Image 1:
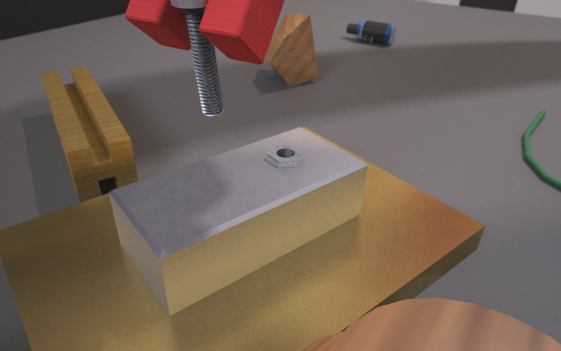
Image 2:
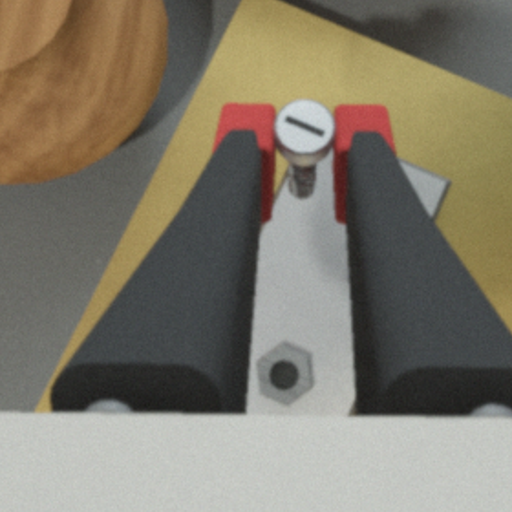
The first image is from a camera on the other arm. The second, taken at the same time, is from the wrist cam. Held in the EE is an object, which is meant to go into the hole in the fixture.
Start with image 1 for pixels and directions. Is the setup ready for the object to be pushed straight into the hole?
Not yet. Tilt the object's upper end 4° right and 5° farther from the camera, pivoting on its lower end. Shift the object 23.0 mm right and 31.3 mm farther from the camera. Then push it straight in.
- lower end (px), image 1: (212,111)
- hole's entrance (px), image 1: (285,153)
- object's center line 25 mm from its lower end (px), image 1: (198,18)
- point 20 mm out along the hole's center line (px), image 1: (287,103)
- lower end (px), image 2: (301,187)
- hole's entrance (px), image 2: (284,374)
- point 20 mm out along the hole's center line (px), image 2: (282,372)
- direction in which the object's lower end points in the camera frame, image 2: [-0.02, 0.36, 0.93]
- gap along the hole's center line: 30.7 mm
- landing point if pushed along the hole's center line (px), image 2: (301,214)
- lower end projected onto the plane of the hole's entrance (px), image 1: (218,202)
